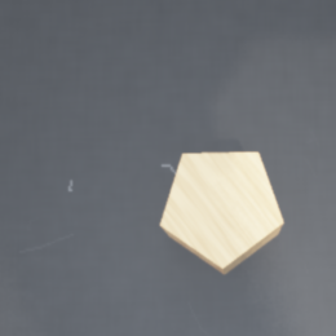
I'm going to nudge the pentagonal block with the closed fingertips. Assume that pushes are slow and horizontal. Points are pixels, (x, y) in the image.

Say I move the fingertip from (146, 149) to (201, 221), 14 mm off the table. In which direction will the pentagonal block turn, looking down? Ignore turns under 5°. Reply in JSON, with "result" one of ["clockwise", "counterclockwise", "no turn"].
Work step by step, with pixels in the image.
In the image, it goes mostly down.
The center of mass is at (222, 211).
The push's line passes left of the center of mass.
Pushing down, left of the center of mass, turns it counterclockwise.
Answer: {"result": "counterclockwise"}
